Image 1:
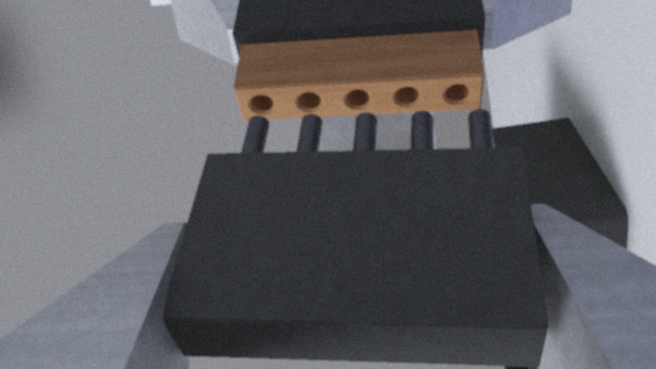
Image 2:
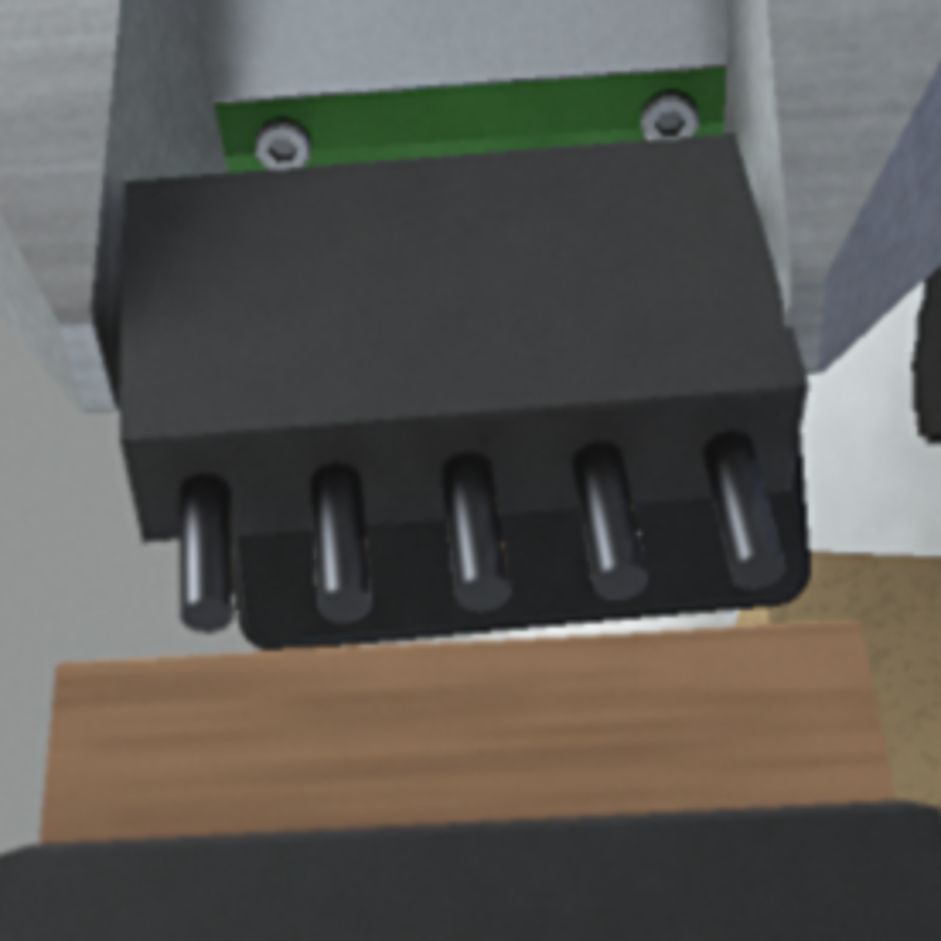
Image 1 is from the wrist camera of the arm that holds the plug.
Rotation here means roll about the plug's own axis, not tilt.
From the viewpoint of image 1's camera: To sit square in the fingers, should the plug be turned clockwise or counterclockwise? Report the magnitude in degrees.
Clockwise, 4°

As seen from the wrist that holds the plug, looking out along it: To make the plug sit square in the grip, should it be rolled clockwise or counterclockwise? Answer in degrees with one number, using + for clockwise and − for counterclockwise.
4
